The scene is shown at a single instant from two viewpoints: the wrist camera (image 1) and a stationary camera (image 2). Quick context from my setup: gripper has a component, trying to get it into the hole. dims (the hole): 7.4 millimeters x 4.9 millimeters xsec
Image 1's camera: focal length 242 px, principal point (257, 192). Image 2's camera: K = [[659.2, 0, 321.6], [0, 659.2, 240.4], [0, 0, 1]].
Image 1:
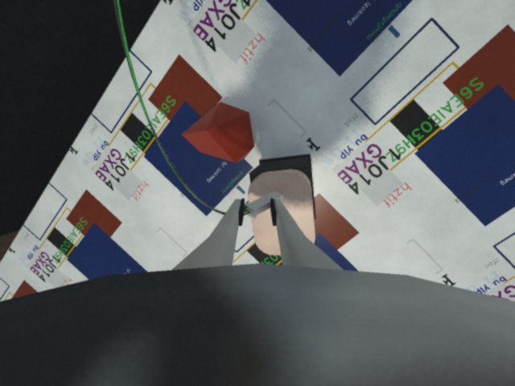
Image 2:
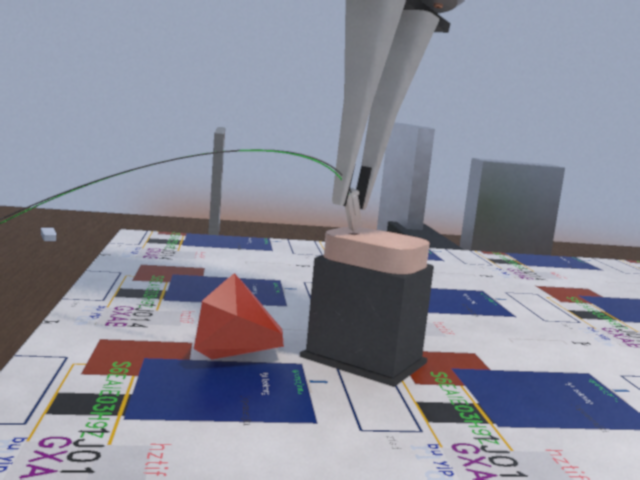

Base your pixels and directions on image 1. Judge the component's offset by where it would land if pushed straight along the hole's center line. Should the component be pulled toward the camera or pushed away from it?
pushed
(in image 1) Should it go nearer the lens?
No
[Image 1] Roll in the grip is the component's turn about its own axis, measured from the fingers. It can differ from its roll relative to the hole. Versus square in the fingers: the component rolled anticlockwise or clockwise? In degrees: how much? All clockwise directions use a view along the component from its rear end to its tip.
Clockwise, 6 deg
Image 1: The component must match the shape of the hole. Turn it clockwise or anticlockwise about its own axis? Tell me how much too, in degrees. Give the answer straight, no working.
Anticlockwise, 19 deg
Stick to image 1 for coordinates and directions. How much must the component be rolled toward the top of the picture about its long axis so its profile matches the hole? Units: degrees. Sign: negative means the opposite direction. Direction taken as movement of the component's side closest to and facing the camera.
19
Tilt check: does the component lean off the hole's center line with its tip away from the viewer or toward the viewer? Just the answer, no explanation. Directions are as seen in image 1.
Toward
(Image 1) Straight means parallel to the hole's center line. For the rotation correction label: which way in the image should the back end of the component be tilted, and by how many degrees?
Right, 29°
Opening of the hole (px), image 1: (272, 197)
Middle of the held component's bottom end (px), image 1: (278, 195)
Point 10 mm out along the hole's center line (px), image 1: (270, 202)
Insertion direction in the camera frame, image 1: [0.17, -0.25, 0.95]
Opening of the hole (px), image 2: (353, 233)
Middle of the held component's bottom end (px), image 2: (355, 227)
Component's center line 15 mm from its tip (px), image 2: (352, 207)
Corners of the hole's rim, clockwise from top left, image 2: (346, 233), (353, 232), (360, 233), (354, 235)
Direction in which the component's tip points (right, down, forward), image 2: [0.16, 0.71, 0.69]
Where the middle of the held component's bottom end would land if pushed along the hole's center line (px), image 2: (355, 232)
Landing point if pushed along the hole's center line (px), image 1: (279, 194)
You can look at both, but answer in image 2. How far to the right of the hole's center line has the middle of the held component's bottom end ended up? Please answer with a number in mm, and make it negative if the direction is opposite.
0.6
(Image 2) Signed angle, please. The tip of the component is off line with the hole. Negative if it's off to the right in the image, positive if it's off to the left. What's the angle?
-12°
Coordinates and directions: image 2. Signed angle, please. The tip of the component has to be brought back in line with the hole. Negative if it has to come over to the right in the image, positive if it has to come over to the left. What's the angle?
12°
